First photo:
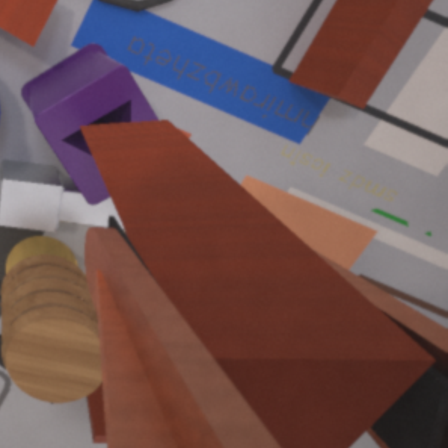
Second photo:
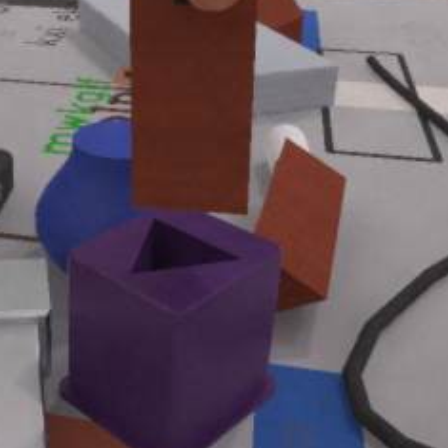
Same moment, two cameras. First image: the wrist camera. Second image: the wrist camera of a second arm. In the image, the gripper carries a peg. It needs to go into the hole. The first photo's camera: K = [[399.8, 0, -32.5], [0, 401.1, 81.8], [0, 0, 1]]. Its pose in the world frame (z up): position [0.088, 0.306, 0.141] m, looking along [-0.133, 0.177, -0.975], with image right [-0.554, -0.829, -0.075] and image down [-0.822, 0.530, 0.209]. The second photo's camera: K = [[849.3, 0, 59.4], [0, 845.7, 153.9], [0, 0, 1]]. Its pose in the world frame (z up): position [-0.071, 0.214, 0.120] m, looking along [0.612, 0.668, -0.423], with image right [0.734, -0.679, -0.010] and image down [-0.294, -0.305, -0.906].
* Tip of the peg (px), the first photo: [123, 145]
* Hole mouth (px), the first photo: [107, 138]
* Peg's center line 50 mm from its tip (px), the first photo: [224, 298]
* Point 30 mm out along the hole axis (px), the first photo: [146, 189]
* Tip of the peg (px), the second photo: [192, 196]
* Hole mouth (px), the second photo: [175, 249]
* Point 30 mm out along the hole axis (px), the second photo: [183, 104]
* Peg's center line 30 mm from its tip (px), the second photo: [195, 39]
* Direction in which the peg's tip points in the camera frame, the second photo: [0.04, 0.92, 0.38]
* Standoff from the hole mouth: 11.6 mm
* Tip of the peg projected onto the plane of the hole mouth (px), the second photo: [188, 250]
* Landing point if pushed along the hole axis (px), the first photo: [111, 130]
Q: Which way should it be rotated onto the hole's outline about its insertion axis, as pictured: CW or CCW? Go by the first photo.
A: CCW
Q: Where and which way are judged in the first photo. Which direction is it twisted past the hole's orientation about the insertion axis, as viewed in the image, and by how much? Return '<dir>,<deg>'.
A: clockwise,26.8
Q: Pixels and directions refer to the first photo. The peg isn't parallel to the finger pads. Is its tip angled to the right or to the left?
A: Right
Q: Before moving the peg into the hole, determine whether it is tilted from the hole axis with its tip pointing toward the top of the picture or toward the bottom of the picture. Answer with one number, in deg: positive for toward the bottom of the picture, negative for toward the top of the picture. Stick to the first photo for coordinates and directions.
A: -1.5
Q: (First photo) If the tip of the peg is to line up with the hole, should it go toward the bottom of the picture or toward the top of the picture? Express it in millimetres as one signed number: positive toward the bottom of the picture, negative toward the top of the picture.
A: 2.4
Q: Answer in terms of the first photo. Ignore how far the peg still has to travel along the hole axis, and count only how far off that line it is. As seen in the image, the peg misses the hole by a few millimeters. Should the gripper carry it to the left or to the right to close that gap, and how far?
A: To the left, 0.9 mm
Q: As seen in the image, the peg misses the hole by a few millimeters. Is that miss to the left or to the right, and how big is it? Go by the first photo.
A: To the right, 0.9 mm
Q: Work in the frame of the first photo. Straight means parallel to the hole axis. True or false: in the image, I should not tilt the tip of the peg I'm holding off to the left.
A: False
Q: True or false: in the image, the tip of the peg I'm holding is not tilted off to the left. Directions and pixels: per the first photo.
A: True
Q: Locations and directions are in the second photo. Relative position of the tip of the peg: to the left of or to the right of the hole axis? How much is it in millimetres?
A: Right, 2.6 mm
